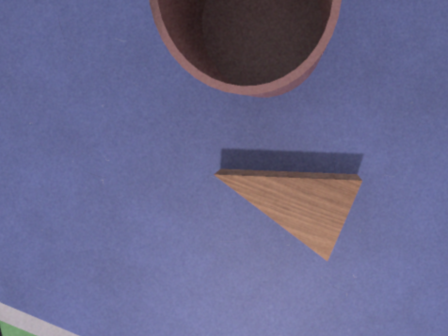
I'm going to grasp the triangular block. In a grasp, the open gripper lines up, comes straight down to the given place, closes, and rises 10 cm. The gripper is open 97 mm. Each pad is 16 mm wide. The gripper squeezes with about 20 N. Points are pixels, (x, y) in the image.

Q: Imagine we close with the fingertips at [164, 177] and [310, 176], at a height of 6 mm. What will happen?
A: A finger hits the triangular block on the way in.
